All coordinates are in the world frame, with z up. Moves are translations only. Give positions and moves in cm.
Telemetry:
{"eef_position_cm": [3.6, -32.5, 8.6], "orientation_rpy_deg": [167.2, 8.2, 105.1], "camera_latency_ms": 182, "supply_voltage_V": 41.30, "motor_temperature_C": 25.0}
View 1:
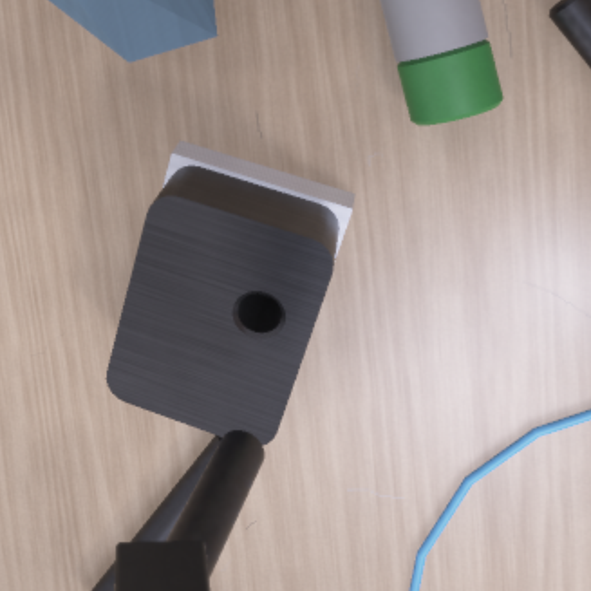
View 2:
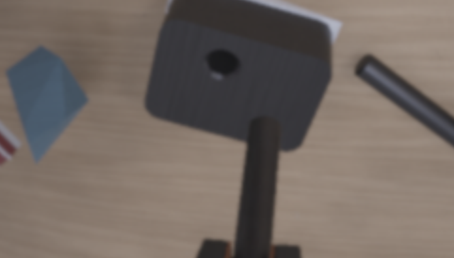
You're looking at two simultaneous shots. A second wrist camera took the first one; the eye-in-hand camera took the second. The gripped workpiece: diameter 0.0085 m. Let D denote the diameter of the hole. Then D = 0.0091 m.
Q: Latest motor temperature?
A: 25.0 C
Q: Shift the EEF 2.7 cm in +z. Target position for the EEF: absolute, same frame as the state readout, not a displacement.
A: [3.6, -32.5, 11.3]
